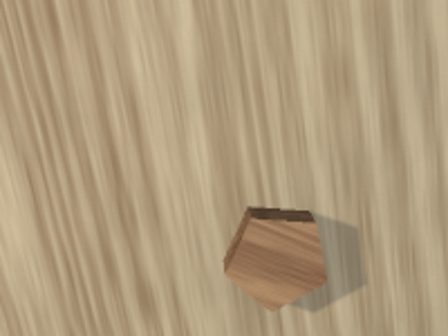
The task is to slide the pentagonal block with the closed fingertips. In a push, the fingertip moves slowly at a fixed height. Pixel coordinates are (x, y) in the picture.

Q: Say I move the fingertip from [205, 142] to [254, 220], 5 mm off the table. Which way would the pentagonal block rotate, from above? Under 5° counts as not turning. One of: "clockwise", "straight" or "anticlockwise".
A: straight
